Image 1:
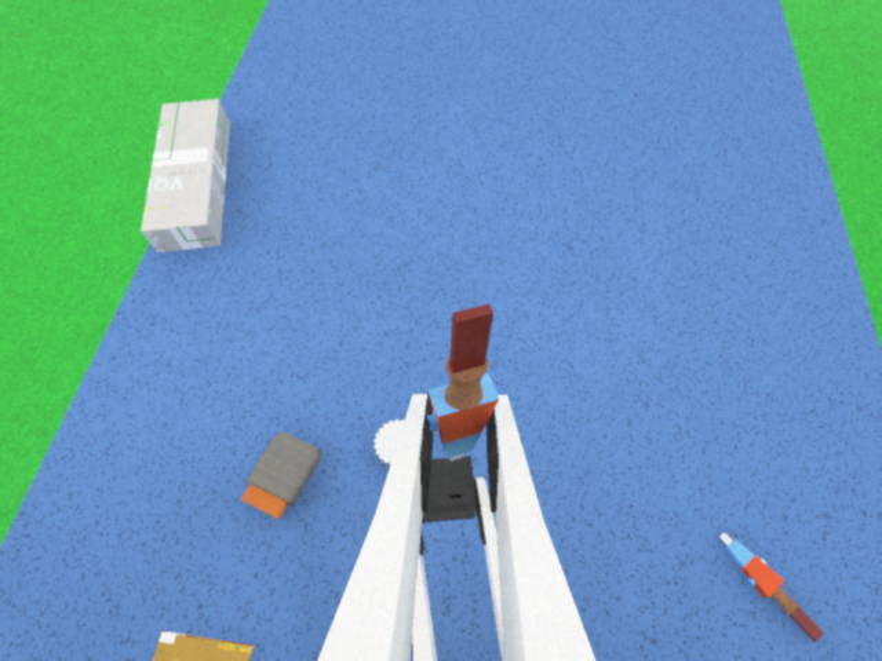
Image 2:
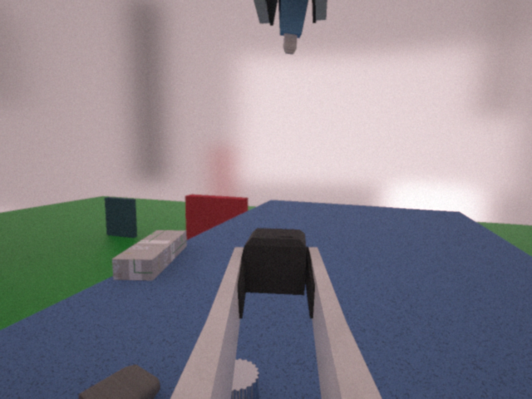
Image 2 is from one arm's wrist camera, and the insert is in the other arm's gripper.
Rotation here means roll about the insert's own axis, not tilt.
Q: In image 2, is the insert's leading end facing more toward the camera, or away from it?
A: Toward
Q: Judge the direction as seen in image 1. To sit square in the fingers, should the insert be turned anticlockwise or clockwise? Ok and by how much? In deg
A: Clockwise, 20°
